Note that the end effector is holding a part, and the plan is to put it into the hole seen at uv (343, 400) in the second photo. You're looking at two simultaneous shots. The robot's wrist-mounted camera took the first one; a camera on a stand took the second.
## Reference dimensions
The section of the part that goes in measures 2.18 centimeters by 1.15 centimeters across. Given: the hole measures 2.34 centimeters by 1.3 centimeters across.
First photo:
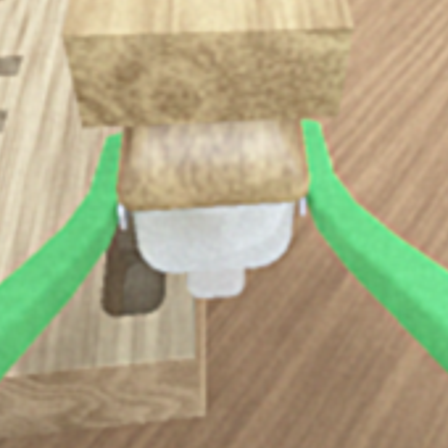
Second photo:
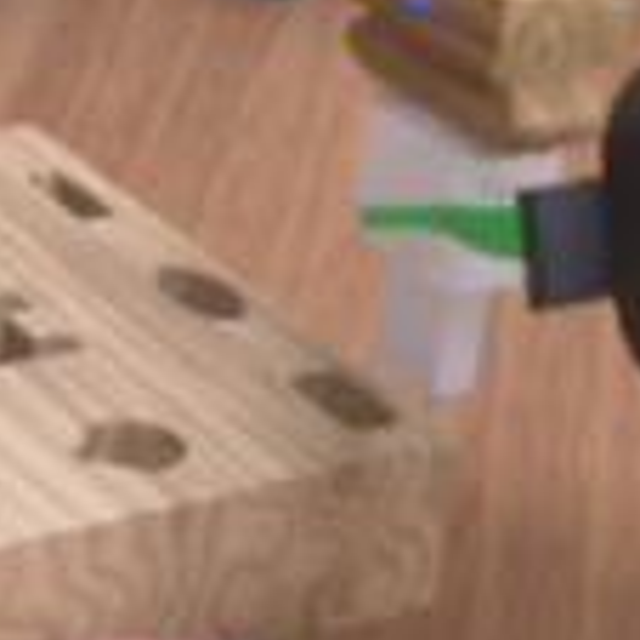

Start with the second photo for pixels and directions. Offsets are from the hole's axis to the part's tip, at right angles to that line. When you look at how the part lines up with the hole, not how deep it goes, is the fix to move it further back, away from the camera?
No
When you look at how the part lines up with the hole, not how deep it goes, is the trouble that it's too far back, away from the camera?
Yes
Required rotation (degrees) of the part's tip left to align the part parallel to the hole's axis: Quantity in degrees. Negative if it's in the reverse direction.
-1
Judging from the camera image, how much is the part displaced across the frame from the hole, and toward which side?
13.0 mm toward the right
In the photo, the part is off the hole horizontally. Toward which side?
The right side
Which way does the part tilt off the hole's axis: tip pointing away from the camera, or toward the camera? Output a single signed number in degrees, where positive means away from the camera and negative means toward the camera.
-2
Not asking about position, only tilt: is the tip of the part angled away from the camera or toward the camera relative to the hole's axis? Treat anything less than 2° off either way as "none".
Toward
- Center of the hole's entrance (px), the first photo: (136, 258)
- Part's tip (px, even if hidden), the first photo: (215, 246)
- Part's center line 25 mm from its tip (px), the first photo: (214, 179)
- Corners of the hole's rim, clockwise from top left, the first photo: (110, 210), (169, 205), (165, 312), (98, 319)
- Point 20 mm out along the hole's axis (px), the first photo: (122, 209)
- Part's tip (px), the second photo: (417, 372)
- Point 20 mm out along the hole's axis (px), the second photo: (359, 304)
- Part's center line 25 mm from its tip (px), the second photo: (441, 251)
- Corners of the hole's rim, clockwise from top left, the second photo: (279, 378), (334, 367), (408, 422), (353, 434)
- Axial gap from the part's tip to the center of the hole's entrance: 3.2 mm
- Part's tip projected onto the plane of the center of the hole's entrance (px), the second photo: (415, 387)
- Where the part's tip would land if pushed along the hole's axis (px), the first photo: (216, 254)
